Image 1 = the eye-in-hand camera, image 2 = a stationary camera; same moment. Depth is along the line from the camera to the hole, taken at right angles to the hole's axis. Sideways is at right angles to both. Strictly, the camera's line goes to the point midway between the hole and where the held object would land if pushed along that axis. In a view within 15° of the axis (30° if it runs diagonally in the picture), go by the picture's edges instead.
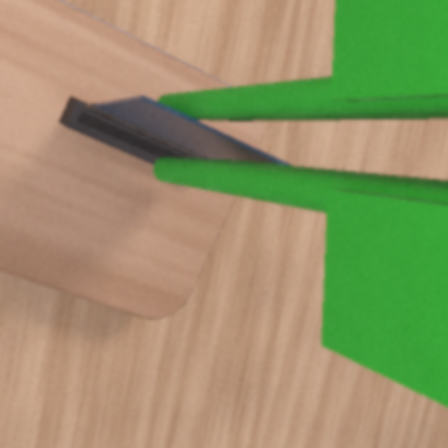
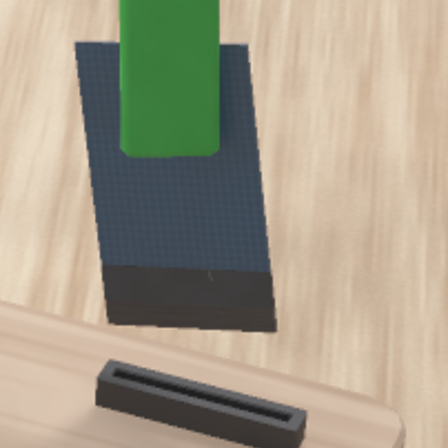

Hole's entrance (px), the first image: (140, 143)
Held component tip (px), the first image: (151, 136)
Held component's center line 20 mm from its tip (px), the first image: (180, 137)
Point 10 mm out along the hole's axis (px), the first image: (160, 154)
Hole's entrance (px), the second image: (201, 394)
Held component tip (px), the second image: (191, 327)
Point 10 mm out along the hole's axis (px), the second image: (206, 340)
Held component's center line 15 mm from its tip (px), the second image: (181, 236)
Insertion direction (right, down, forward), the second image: [-0.04, 0.84, 0.55]
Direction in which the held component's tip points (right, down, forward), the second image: [0.12, 0.92, 0.38]
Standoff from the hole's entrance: 9.9 mm
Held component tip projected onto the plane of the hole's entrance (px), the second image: (187, 381)
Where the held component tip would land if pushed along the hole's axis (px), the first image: (132, 126)

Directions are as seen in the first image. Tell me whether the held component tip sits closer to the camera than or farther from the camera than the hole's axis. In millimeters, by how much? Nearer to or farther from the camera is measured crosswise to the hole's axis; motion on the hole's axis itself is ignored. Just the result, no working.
3.4 mm closer

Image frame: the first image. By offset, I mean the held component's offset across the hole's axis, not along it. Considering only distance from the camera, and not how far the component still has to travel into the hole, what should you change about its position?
Move it farther from the camera

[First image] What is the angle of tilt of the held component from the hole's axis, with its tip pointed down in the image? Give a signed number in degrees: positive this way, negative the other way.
+6

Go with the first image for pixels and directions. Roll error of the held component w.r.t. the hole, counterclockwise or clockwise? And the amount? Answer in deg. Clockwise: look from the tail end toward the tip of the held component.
1° clockwise

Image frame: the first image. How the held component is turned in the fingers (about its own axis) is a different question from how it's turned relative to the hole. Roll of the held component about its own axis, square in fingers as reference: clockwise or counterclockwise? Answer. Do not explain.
Clockwise

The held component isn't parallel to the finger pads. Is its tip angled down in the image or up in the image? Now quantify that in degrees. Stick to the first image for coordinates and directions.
0°

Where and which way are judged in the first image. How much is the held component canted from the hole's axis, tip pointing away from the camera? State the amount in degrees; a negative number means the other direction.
+13

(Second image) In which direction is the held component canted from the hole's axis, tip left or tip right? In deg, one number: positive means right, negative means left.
+11
